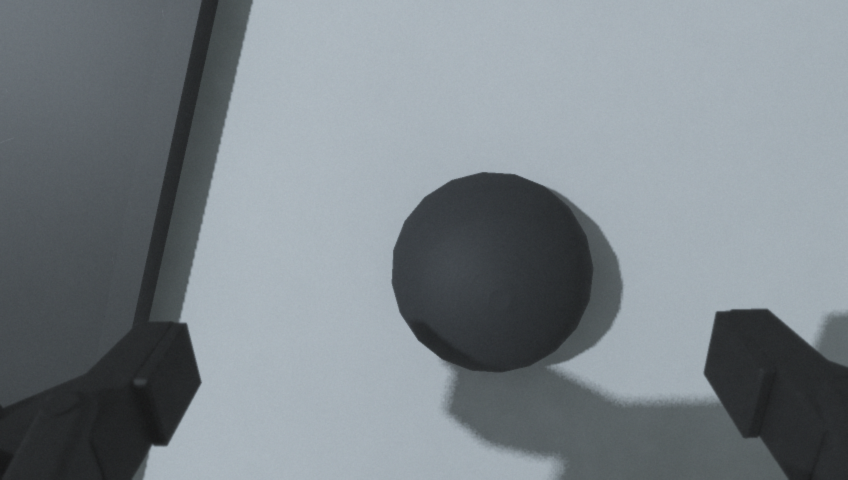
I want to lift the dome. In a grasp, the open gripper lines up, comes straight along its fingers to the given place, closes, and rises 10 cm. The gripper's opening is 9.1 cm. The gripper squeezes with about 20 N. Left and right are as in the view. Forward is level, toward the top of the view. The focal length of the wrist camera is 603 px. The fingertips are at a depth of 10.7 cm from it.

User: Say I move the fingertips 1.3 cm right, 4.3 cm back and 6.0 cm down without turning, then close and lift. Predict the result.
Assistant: The fingers miss it, and close on air.

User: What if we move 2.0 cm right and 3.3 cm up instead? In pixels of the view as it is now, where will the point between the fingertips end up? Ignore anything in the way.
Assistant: (614, 448)

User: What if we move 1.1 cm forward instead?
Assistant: (448, 285)
